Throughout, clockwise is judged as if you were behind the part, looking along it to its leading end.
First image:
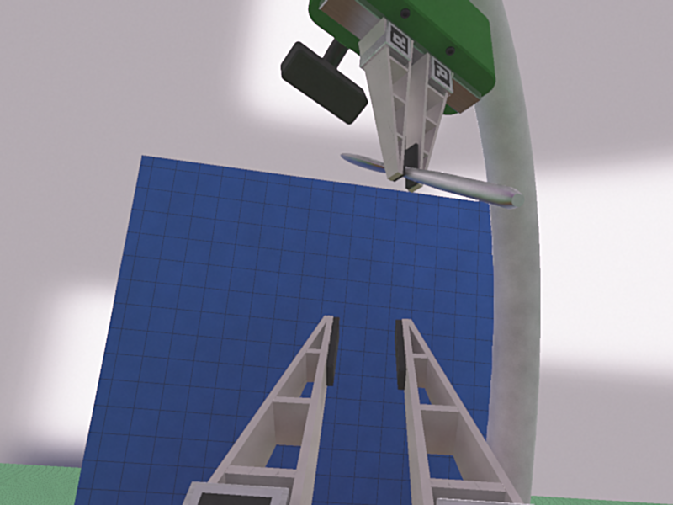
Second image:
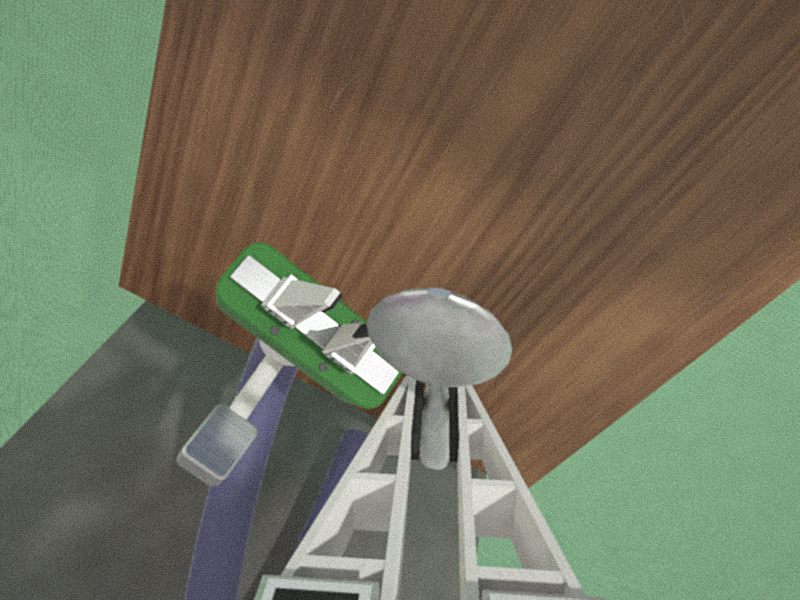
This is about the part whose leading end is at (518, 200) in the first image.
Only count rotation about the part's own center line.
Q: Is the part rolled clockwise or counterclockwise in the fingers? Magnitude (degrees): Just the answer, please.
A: 9.0 degrees clockwise
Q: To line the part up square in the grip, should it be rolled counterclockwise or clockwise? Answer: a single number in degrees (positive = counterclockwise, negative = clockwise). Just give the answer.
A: 9.0
